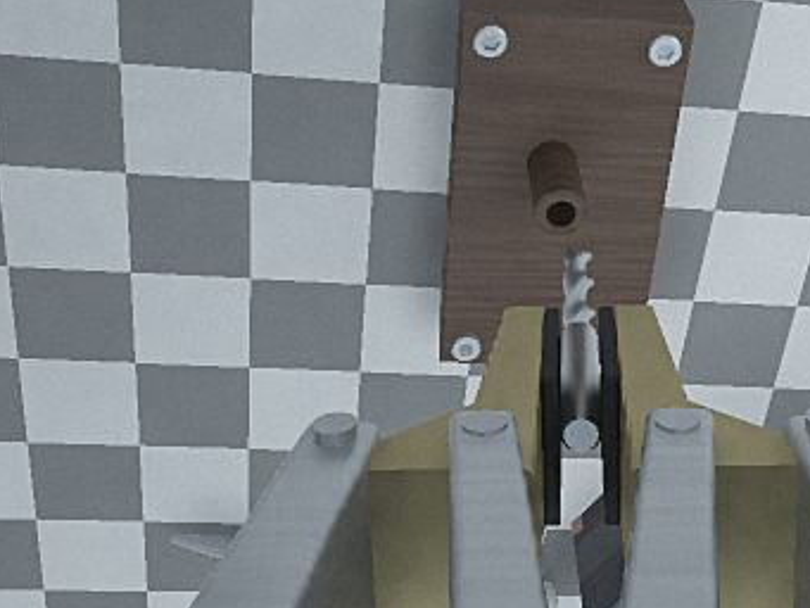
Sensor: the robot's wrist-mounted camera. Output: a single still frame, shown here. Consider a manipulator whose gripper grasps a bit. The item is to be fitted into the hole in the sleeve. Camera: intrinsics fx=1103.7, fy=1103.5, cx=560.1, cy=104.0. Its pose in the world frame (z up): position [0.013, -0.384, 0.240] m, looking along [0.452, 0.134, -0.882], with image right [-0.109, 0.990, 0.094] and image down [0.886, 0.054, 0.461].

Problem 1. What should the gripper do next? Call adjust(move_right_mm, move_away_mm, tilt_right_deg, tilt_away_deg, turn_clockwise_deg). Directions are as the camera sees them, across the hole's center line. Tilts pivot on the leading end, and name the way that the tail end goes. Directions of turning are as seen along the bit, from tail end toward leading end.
adjust(-1.8, -6.2, 3, 17, 0)

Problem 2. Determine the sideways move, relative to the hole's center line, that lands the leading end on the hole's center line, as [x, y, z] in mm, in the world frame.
[-5.6, -3.3, 0.0]

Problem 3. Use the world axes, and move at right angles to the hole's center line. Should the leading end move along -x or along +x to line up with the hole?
-x

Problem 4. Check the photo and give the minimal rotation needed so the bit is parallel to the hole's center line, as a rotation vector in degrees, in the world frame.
[-8, 15, 0]

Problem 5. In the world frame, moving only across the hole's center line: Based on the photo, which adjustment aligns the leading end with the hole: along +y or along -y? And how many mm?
-y, 3.3 mm

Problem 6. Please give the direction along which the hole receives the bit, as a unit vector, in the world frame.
[0.00, 0.00, -1.00]
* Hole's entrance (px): [561, 214]
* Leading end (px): [578, 254]
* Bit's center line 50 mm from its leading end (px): [580, 373]
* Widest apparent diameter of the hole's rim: 31 px
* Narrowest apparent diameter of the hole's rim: 25 px
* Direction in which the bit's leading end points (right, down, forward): [0.01, -0.20, 0.98]
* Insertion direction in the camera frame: [-0.09, -0.46, 0.88]
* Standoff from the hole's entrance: 4.9 mm
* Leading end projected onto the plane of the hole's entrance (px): [575, 239]
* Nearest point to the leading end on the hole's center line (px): [563, 228]
